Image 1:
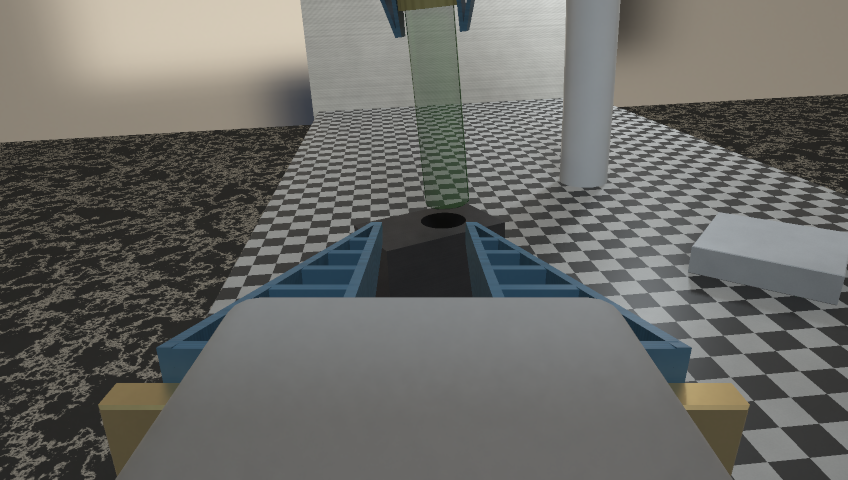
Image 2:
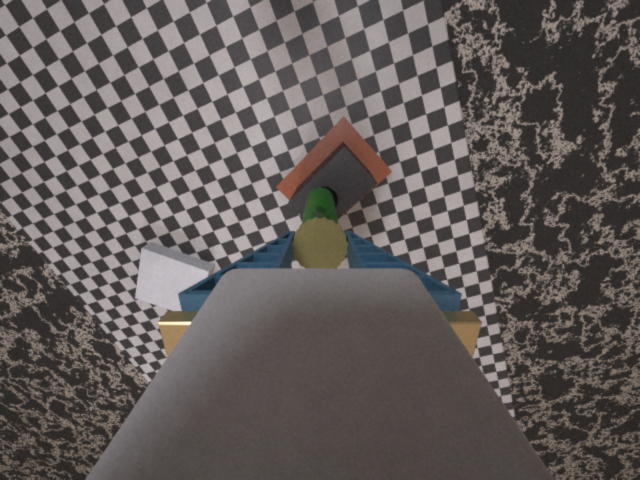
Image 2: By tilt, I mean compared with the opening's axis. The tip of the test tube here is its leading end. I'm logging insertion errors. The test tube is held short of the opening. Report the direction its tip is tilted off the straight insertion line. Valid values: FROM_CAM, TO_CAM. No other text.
FROM_CAM

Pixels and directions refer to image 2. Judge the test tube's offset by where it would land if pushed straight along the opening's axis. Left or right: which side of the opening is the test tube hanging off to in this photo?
left

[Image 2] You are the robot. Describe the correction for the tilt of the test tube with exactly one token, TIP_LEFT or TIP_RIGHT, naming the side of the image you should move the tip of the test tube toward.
TIP_RIGHT

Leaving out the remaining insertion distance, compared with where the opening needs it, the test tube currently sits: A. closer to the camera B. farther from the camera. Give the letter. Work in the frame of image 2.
A

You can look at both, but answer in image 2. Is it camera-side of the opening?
Yes.
